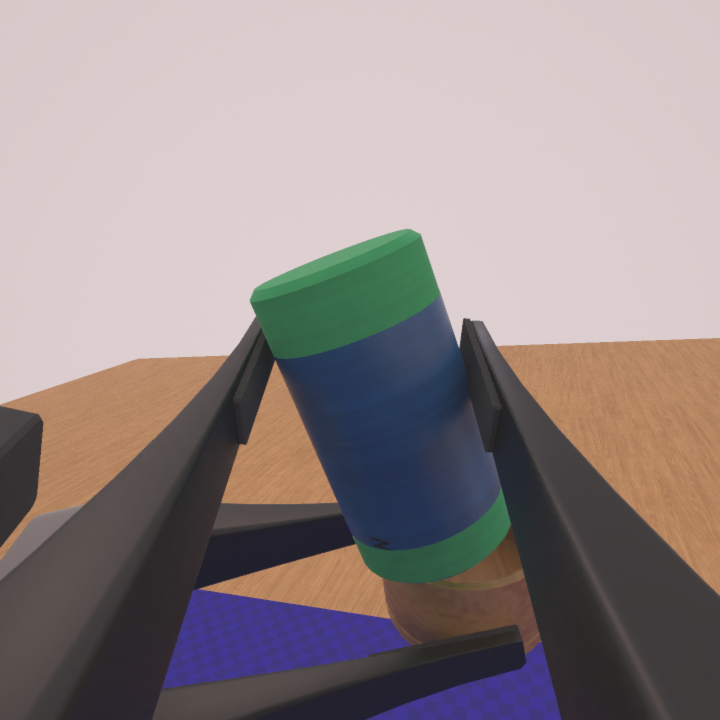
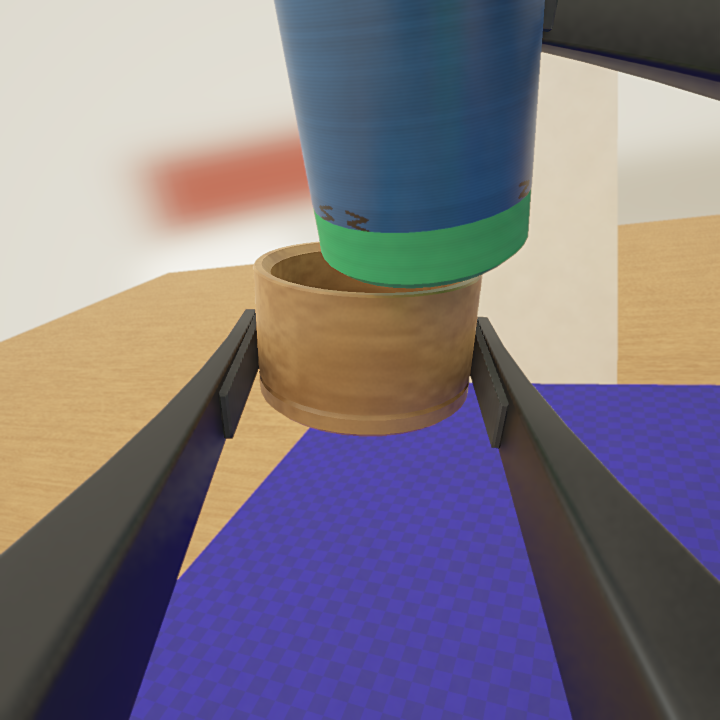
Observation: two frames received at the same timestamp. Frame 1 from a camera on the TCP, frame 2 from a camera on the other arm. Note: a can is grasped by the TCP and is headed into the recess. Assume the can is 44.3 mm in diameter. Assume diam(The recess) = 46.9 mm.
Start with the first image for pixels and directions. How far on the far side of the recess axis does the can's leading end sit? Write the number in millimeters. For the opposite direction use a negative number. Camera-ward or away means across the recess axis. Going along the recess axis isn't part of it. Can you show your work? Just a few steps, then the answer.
The first image: leading end at [436, 530], recess at [462, 517]
The second image: leading end at [422, 241], recess at [368, 262]
Let g be the gap along the axis, d the offset away from the first image's camera, and s the offset to the right in the first image
s ≈ -8.0 mm
In the first image it looks -3.5 mm out along the axis: 0.74 g + 0.67 d + 0.02 s = -3.5
In the second image it looks 11.8 mm across the axis (right is positive): -0.99 d + 0.15 s = 11.8
Solving: g = 7.4 mm, d = -13.1 mm
Final answer: -13.1
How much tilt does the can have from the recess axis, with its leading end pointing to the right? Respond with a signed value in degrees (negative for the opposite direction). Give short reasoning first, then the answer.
Leading end at [436, 530]
50 mm back along its center line: [375, 373]
If it were straight, that would be at [422, 373]
The difference has a component of 48.8 px to the left
At about 3.98 px/mm, that's 48.8 / 3.98 = 12.3 mm
Its back end leans asin(12.3 / 50) = 14° that way, so its leading end points to the right
Final answer: 14
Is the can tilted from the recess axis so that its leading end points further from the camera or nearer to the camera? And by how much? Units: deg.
7° nearer
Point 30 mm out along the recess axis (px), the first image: [458, 435]
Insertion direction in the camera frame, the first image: [0.13, 0.90, 0.42]
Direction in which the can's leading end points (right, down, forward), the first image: [0.35, 0.90, 0.26]
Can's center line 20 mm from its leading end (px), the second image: [416, 147]
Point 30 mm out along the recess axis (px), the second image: [372, 126]
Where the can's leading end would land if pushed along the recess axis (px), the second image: [419, 274]
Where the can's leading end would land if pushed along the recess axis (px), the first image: [437, 549]
